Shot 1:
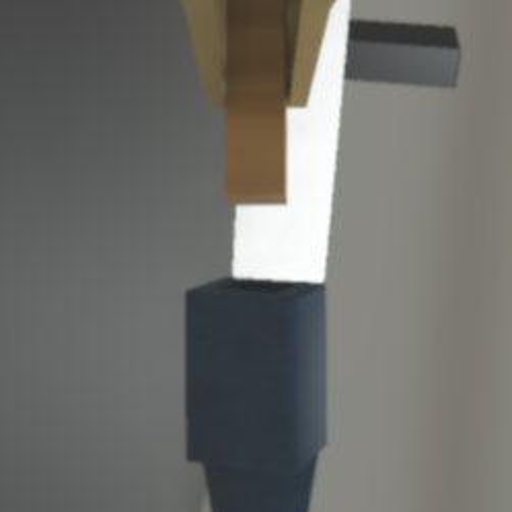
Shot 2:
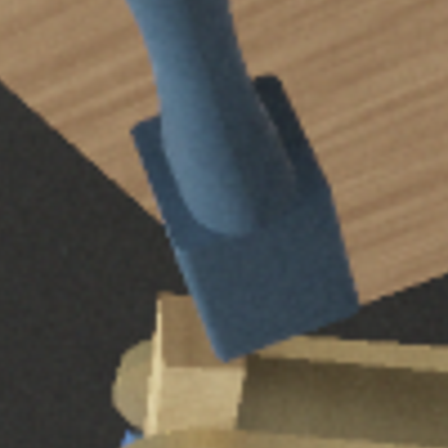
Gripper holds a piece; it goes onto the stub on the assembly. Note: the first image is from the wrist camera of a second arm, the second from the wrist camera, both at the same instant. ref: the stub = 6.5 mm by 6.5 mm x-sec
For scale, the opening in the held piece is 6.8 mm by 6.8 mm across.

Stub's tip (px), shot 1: [257, 200]
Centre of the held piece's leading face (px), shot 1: [256, 286]
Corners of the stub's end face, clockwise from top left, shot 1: [224, 195], [285, 194], [288, 205], [230, 206]
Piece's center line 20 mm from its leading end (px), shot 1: [258, 479]
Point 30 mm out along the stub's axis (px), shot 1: [256, 488]
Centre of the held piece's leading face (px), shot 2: [265, 276]
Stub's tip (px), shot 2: [201, 331]
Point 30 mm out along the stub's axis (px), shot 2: [230, 130]
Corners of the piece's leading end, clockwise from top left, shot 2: [170, 241], [308, 189], [364, 312], [219, 367]
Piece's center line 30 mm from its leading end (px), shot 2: [196, 58]
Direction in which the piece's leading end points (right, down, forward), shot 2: [0.27, 0.64, 0.72]
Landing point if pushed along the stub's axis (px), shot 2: [254, 335]
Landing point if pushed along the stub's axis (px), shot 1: [257, 193]
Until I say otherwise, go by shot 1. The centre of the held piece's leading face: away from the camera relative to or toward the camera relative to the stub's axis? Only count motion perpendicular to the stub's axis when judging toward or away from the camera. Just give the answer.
Toward
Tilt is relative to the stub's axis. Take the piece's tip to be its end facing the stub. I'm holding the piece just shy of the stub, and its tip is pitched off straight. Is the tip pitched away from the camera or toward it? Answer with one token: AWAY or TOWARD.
TOWARD
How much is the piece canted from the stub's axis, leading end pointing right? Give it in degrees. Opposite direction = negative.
-1
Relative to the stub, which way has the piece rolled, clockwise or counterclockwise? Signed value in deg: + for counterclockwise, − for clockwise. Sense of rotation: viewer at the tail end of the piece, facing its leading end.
+17
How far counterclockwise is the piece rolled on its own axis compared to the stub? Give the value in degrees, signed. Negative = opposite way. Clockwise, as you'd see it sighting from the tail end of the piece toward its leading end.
+17
